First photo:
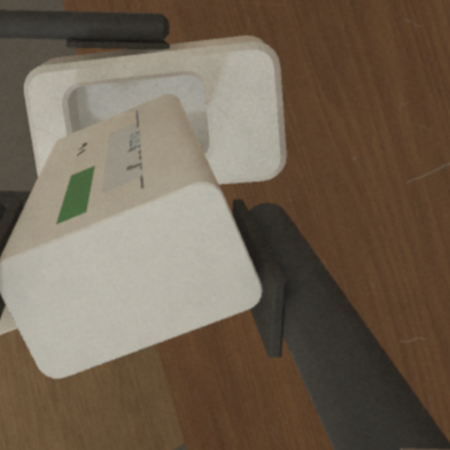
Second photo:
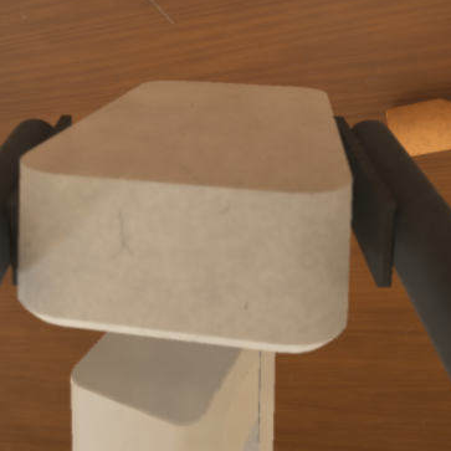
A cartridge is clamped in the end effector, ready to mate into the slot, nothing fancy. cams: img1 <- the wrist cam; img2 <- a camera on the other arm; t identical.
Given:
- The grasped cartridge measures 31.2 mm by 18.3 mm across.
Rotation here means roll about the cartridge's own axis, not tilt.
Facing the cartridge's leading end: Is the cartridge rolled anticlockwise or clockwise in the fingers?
Clockwise
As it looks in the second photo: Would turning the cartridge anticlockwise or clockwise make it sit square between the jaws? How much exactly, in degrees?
24° anticlockwise
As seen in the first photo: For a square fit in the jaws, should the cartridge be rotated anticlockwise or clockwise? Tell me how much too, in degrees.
24° clockwise
